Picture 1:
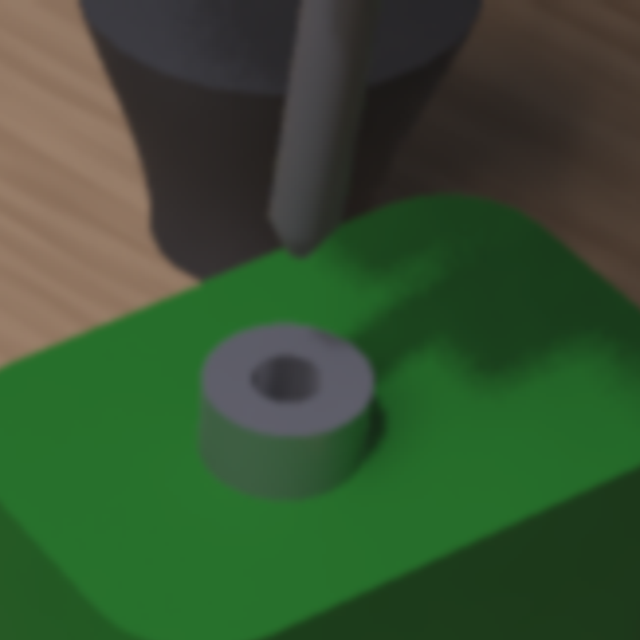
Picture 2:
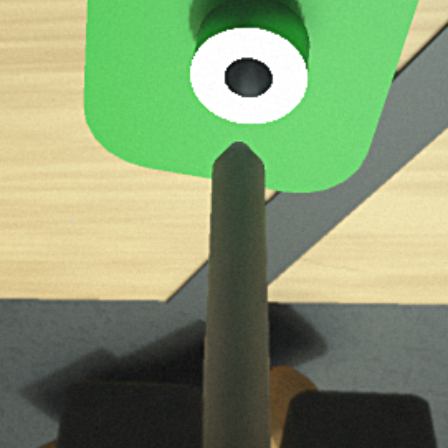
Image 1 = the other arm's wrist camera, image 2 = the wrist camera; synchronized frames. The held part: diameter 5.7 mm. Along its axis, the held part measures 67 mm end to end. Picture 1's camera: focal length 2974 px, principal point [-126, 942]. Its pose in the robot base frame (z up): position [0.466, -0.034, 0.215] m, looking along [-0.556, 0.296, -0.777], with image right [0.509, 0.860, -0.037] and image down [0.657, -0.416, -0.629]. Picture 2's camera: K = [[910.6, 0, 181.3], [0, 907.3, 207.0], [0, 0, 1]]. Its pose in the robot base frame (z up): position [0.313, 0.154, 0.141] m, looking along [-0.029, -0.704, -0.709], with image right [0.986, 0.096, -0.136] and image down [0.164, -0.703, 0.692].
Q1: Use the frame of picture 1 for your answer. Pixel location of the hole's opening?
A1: [287, 379]

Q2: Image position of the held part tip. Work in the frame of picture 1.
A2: [300, 248]

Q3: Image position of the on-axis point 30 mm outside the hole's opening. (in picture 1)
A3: [315, 71]

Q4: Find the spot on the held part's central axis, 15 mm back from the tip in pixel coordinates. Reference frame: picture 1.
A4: [325, 97]

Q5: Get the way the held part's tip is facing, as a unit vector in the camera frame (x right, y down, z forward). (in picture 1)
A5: [-0.01, 0.57, 0.82]

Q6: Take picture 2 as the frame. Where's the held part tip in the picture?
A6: [238, 149]

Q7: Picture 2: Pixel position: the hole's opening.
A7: [248, 78]

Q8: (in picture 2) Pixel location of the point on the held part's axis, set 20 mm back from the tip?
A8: [237, 285]

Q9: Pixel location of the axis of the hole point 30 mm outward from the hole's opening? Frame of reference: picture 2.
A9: [222, 258]

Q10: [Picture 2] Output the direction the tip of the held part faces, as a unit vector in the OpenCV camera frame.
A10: [0.05, -0.70, 0.71]

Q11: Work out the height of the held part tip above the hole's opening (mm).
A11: 13.4

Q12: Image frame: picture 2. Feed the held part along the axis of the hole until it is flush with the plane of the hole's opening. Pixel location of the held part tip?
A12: [248, 77]

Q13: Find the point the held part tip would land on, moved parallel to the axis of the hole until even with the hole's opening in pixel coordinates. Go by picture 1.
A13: [288, 379]

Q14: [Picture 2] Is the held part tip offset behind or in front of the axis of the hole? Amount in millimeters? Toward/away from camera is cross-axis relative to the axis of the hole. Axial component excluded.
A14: 0.0 mm

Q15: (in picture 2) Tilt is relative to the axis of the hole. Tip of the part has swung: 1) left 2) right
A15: 1

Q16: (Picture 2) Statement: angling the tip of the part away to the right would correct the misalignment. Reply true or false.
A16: true

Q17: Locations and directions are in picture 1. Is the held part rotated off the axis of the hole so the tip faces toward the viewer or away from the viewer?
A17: Away

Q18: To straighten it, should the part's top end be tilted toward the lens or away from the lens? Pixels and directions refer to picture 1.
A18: Away from the lens, 3.6 degrees.
